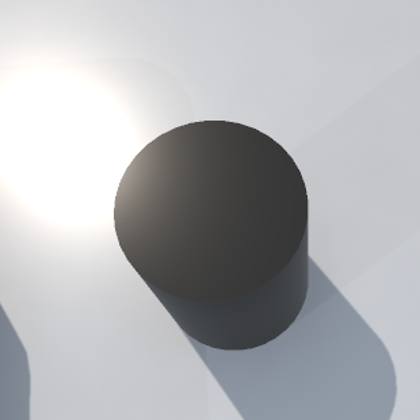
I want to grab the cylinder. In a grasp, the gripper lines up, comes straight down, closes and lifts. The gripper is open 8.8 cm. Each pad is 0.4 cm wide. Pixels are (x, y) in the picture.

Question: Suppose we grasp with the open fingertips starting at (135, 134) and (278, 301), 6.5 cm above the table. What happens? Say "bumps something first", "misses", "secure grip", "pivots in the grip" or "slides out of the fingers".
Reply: secure grip
